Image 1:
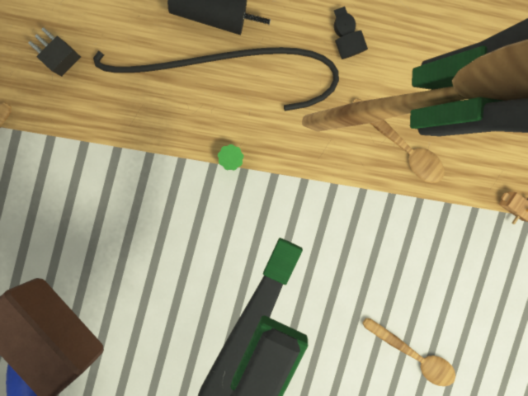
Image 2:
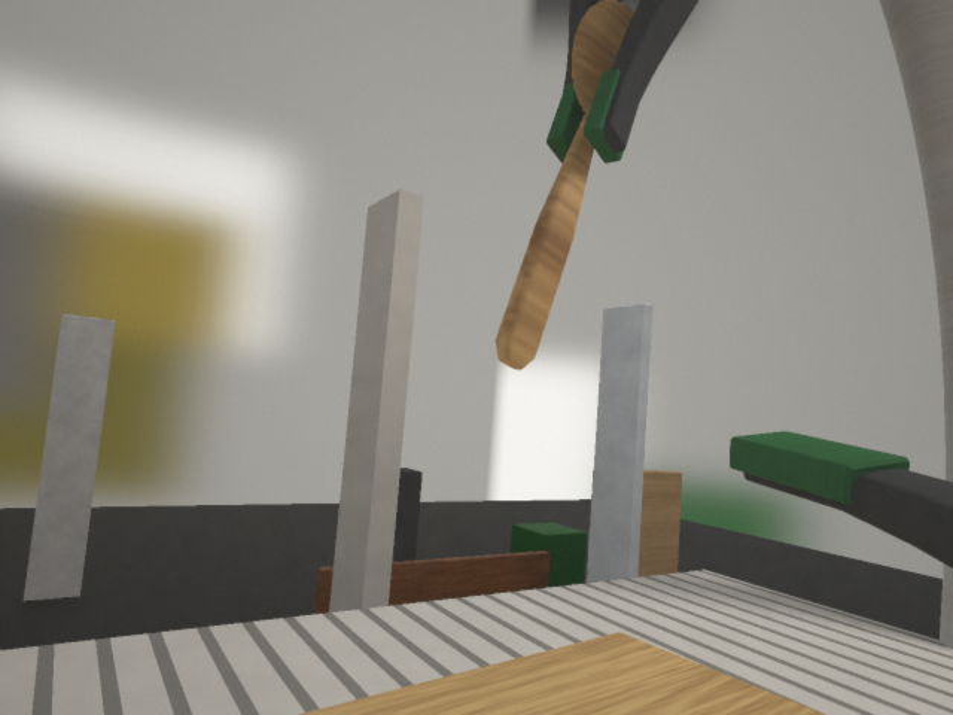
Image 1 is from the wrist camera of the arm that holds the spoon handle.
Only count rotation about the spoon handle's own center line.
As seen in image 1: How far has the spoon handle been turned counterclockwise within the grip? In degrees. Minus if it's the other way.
-15.6

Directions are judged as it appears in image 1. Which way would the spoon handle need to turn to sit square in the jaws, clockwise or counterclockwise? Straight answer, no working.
counterclockwise

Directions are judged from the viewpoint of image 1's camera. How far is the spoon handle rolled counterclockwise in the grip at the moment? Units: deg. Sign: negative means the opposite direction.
-15.6
